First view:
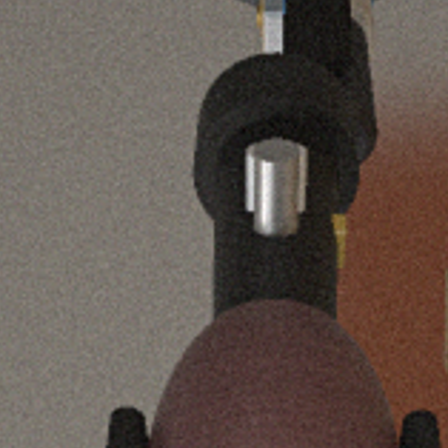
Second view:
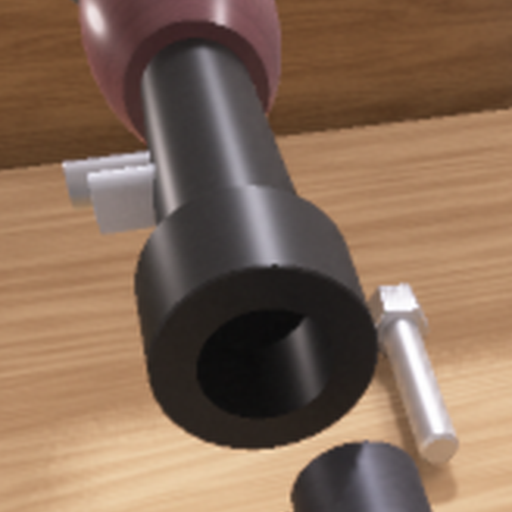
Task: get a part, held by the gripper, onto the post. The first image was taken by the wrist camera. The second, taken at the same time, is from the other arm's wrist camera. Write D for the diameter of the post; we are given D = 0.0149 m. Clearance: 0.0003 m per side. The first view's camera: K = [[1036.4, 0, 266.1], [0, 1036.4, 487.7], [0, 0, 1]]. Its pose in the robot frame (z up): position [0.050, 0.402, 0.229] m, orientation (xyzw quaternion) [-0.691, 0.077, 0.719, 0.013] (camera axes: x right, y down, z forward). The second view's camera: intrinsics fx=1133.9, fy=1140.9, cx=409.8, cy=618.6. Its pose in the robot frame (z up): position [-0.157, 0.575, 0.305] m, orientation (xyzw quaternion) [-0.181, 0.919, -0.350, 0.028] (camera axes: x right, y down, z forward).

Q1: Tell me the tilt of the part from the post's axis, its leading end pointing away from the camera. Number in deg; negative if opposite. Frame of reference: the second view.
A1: 0

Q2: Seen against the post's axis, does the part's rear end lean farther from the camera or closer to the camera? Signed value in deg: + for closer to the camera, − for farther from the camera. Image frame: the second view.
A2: 0

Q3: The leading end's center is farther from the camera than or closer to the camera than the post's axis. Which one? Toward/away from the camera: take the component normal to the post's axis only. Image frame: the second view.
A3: closer

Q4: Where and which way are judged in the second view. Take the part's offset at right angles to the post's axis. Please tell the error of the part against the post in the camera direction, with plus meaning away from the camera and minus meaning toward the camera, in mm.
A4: -11.1 mm
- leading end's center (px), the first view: (276, 128)
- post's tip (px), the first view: (335, 142)
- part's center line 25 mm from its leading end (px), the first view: (276, 215)
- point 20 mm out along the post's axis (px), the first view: (339, 206)
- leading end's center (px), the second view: (266, 366)
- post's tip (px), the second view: (351, 476)
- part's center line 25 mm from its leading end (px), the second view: (232, 233)
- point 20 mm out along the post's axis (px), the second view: (318, 361)
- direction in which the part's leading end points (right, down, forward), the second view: [0.24, 0.78, -0.58]
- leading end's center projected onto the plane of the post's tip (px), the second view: (280, 421)
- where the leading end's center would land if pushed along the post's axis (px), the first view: (277, 101)

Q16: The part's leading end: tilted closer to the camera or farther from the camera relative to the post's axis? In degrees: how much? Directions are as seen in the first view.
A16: 0 degrees

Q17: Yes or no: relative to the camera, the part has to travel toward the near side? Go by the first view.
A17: No

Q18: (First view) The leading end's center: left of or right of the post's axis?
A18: left

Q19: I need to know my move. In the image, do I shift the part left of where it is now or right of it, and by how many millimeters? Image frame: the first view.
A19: Right of it, 9.8 mm
